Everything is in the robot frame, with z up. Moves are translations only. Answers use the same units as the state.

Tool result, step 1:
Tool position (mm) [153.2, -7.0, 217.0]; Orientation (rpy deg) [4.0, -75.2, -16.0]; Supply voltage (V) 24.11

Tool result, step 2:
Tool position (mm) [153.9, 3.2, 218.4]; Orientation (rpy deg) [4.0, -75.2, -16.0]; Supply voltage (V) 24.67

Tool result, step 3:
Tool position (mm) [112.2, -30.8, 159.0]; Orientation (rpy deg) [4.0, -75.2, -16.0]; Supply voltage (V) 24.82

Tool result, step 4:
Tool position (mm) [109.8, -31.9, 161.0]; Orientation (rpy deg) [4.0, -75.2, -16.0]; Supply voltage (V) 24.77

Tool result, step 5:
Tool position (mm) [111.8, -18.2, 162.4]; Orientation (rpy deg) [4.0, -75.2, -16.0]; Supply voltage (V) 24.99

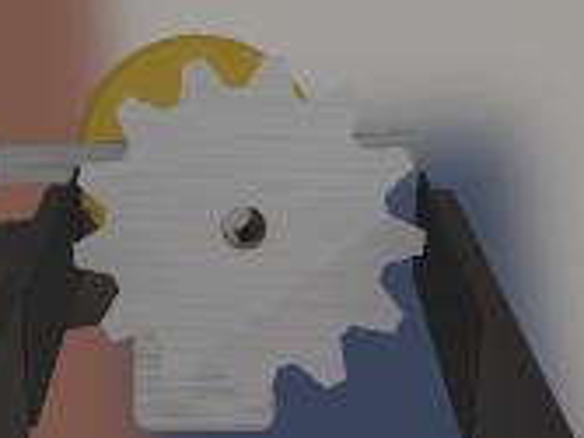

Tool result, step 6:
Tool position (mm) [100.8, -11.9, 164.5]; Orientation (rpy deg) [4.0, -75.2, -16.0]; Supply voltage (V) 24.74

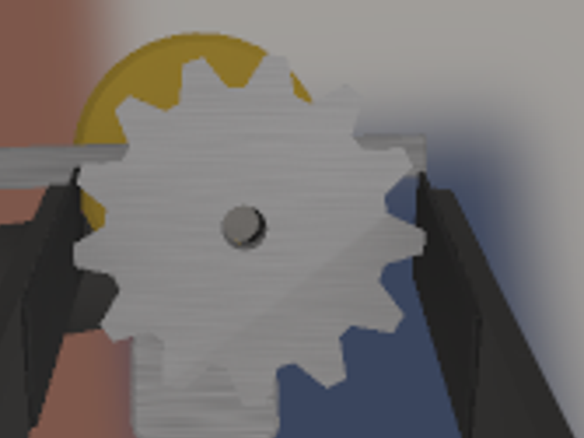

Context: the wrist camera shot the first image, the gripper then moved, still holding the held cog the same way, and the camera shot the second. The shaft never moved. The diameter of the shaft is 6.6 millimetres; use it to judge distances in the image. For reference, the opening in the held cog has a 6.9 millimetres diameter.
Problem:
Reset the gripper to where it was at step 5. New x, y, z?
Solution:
[111.8, -18.2, 162.4]
